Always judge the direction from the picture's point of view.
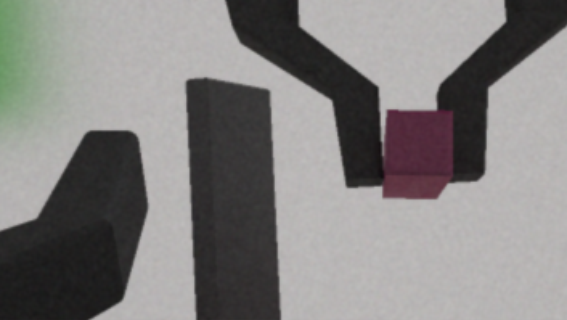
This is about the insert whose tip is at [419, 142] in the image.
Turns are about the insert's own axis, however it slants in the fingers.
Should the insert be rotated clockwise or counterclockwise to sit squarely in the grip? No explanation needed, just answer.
counterclockwise
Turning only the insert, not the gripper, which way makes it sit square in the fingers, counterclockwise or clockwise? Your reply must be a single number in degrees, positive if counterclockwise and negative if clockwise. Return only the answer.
+4.0
